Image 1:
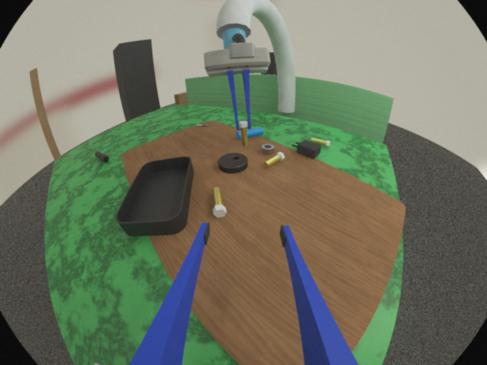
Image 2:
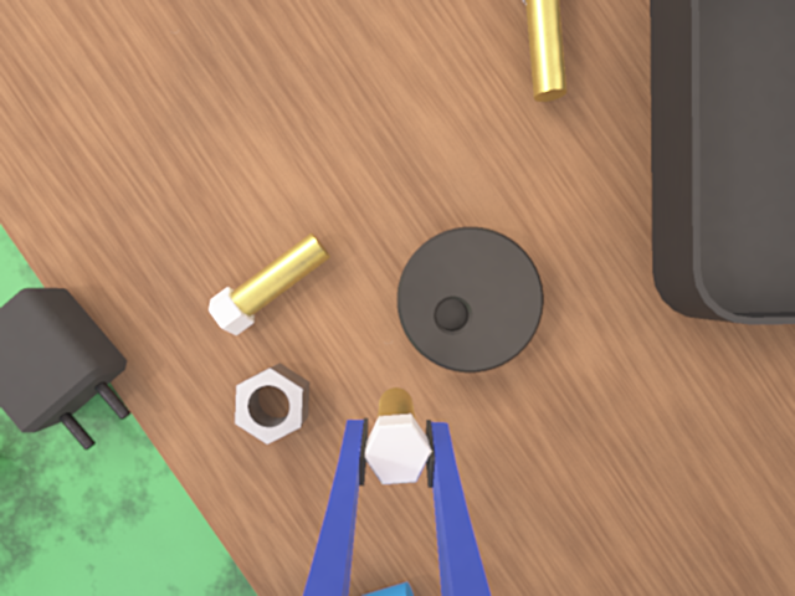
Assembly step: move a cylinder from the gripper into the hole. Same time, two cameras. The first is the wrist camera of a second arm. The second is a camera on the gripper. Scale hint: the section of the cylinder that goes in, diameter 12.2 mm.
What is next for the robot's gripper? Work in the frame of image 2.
Tilt the cylinder's back end 2.1 deg left, pivoting on its tip. Move the cylinder 22 mm right and 32 mm up in the image. Then push it straight in.
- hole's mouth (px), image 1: (235, 157)
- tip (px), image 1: (244, 144)
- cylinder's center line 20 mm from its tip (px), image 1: (244, 135)
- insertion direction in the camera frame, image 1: [0.03, 0.80, 0.59]
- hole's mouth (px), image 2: (453, 315)
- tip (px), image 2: (396, 404)
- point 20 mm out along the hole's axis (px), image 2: (458, 319)
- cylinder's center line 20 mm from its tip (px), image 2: (396, 420)
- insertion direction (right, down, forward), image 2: [0.03, -0.03, 1.00]
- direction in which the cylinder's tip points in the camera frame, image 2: [-0.01, -0.03, 1.00]
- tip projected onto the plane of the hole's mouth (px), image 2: (396, 397)
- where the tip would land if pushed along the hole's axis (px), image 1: (245, 149)
